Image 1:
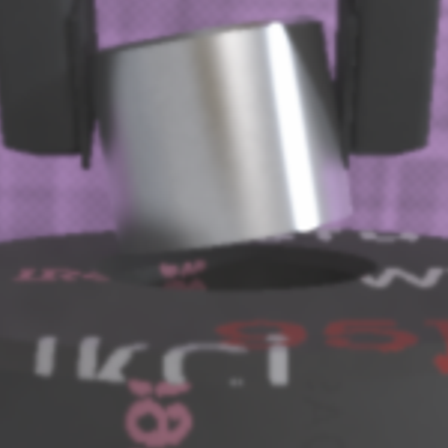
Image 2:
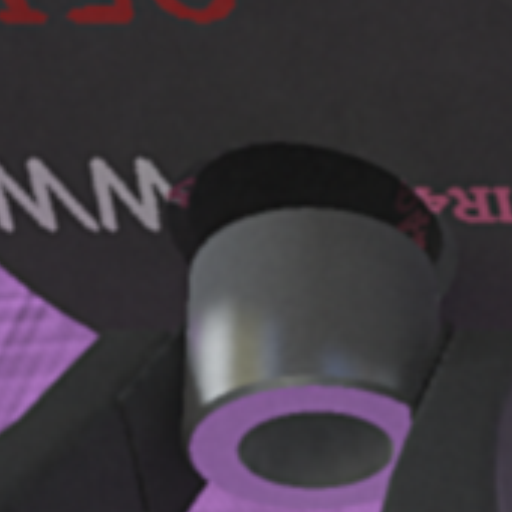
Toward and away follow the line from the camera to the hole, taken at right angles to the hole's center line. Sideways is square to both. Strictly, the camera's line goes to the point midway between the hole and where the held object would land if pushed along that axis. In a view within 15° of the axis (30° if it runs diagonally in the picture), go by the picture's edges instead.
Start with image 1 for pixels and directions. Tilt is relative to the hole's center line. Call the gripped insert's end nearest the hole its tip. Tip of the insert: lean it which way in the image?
Left

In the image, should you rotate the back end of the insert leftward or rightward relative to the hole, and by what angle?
Rightward, 9°

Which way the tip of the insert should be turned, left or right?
It should be turned to the left.

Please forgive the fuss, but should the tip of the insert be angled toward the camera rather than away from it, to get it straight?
No

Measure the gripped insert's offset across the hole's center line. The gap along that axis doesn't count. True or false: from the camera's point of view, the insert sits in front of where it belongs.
False

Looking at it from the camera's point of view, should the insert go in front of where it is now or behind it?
front
